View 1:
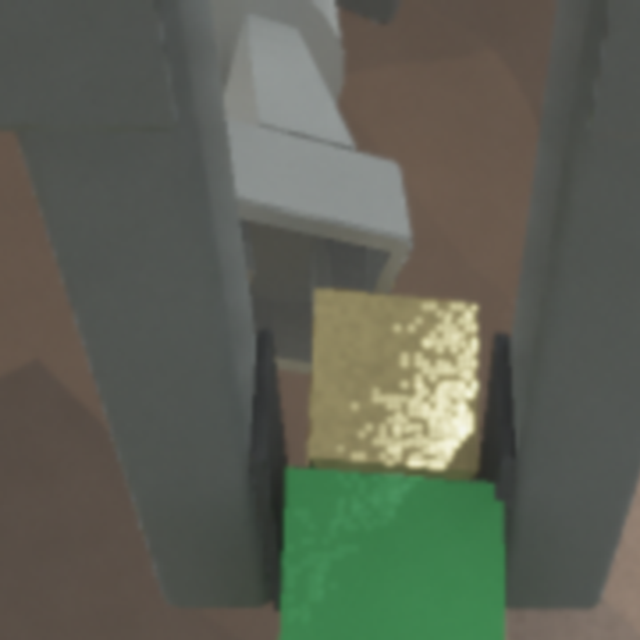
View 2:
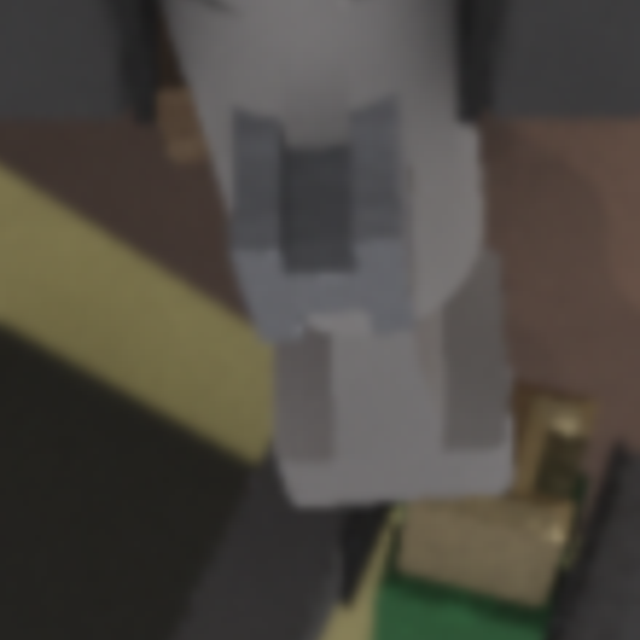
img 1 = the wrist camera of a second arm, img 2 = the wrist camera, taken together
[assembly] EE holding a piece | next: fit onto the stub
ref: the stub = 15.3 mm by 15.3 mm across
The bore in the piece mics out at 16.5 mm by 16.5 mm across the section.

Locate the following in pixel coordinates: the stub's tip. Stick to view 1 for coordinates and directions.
(388, 337)

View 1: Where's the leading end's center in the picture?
(286, 299)

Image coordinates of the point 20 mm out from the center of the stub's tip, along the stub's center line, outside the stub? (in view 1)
(391, 176)

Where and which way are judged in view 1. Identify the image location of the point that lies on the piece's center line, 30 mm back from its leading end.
(254, 61)

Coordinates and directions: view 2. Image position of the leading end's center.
(399, 402)

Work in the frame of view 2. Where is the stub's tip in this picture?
(506, 441)

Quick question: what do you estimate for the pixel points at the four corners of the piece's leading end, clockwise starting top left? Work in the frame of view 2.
(290, 317), (503, 300), (515, 493), (290, 509)

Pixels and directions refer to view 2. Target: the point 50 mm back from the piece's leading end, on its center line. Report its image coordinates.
(322, 36)

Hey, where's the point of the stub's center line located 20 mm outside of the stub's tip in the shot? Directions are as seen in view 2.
(530, 338)

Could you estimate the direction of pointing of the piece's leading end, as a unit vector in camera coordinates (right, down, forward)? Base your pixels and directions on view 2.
[0.12, 0.40, 0.91]

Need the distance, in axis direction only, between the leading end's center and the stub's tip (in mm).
3 mm

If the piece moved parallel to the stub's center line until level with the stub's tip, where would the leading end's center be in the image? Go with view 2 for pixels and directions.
(397, 417)

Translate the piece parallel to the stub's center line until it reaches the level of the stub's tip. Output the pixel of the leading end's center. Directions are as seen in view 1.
(285, 325)

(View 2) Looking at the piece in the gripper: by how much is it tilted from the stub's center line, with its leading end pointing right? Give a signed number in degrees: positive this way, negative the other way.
8.6

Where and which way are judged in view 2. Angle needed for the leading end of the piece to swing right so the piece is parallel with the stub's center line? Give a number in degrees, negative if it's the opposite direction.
-8.6

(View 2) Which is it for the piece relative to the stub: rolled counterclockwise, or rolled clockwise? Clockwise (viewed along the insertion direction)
Counterclockwise

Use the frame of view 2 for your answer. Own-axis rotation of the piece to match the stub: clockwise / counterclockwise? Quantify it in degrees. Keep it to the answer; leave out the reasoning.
Clockwise, 16.0 degrees
